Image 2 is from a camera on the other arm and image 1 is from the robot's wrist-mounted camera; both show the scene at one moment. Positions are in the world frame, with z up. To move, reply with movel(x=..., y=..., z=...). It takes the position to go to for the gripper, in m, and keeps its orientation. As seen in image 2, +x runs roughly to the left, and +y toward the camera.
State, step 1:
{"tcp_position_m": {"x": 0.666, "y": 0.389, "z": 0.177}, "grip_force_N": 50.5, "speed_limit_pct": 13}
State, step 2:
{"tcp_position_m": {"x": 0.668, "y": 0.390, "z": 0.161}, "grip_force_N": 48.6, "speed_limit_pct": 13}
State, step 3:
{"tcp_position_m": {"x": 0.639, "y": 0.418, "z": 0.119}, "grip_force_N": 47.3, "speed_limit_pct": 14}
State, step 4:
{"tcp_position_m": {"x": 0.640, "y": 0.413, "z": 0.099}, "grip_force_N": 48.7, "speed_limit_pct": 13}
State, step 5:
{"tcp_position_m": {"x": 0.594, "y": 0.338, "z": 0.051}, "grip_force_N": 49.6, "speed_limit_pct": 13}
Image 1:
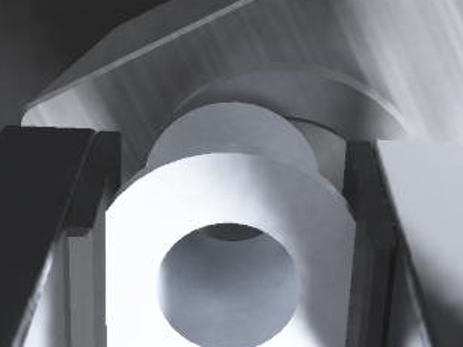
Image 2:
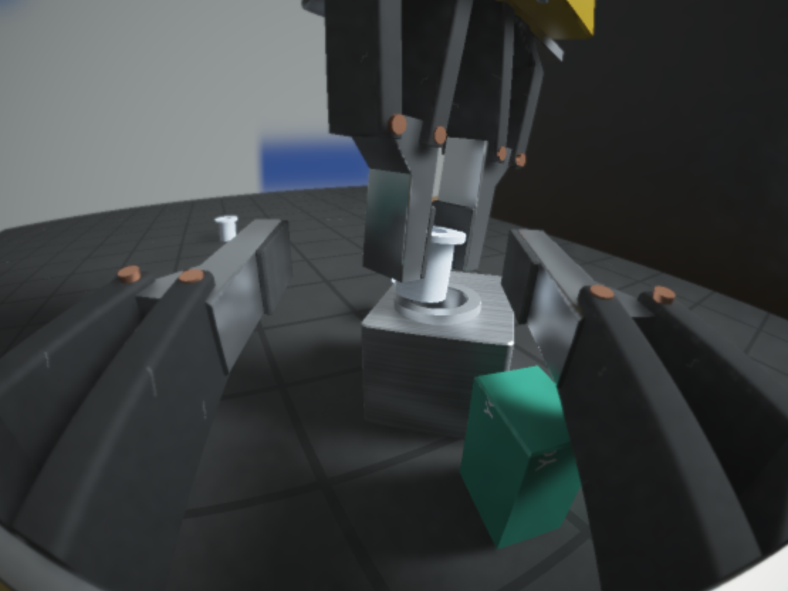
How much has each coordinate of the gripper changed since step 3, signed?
{"x": -0.045, "y": -0.080, "z": -0.068}

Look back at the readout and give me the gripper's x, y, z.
{"x": 0.594, "y": 0.338, "z": 0.051}

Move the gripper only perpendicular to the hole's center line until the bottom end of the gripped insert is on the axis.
movel(x=0.588, y=0.337, z=0.051)
